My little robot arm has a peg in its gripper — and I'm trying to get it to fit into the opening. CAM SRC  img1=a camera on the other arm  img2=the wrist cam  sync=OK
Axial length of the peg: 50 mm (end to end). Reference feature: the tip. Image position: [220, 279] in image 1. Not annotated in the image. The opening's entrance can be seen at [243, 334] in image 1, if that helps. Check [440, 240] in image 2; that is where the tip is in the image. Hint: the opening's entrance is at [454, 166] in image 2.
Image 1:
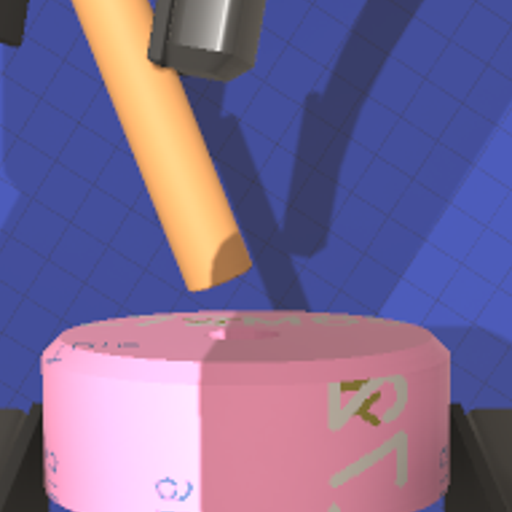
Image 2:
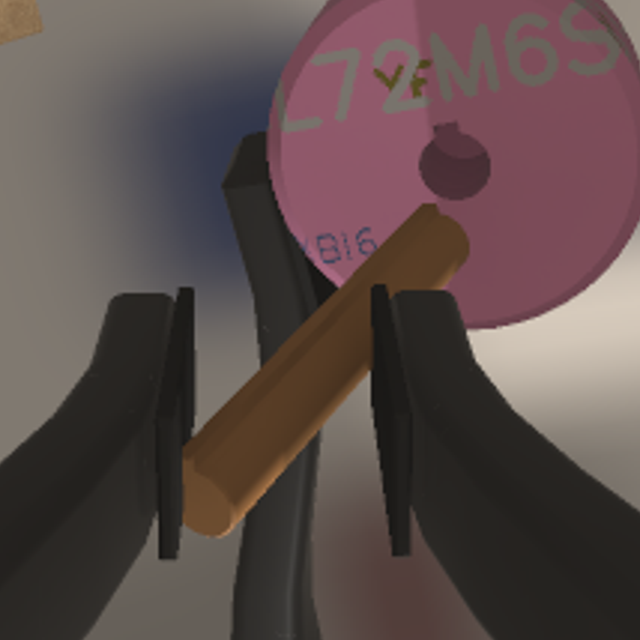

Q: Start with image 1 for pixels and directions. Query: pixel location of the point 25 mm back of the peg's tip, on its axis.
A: [128, 47]
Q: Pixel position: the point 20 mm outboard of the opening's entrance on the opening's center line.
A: [242, 146]
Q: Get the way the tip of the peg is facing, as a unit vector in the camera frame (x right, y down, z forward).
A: [0.36, 0.91, 0.18]
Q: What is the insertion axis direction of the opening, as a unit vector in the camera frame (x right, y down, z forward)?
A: [0.00, 0.99, 0.12]
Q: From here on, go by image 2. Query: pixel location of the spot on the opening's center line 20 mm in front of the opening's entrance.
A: [441, 230]
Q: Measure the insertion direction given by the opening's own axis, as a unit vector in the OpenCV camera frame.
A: [0.15, -0.32, 0.94]
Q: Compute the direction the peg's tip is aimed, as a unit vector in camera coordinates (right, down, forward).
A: [0.47, -0.41, 0.78]
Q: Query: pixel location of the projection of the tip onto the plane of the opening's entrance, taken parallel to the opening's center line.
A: [445, 219]
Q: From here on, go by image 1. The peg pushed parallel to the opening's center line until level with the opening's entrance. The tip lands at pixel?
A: [221, 342]
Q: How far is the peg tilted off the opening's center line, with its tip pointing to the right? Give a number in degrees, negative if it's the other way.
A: 21.2
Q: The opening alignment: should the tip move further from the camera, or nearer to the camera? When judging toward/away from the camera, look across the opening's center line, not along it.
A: Further
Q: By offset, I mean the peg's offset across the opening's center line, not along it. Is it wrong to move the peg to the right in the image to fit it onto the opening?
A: No
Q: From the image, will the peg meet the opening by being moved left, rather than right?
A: No
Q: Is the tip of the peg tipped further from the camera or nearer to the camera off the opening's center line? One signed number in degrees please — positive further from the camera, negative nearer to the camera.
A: 3.6
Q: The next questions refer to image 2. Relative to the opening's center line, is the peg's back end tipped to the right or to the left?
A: Left
